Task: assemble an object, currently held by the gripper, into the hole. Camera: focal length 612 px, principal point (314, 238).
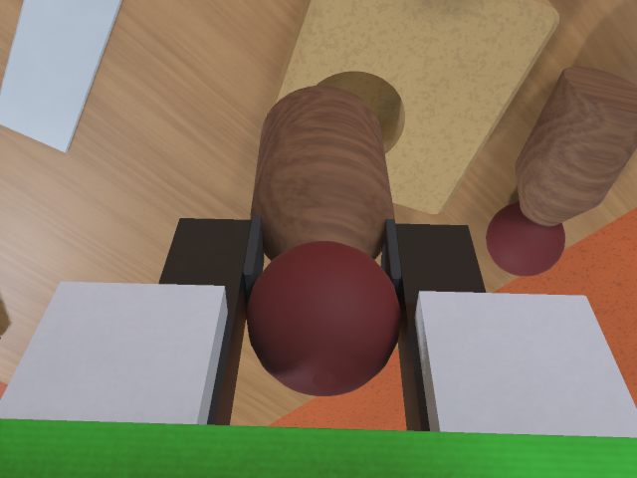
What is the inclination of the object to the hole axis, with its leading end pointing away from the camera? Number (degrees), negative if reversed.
-1

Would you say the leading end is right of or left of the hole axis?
left

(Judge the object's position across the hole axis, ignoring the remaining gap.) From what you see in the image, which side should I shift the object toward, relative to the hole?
The right

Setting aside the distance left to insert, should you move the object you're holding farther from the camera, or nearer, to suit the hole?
Farther

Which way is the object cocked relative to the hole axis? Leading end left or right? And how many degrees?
left, 1 deg
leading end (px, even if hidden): (321, 139)
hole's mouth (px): (352, 120)
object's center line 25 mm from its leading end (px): (322, 214)
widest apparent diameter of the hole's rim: 106 px
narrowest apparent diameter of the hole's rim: 93 px
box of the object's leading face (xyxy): [263, 86, 378, 186]
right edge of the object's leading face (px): (378, 137)
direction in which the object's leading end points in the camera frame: [0.00, -0.65, 0.76]
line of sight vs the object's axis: 31 deg
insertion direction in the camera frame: [0.02, -0.64, 0.77]
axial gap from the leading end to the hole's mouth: 24.8 mm
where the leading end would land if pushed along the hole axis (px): (321, 86)
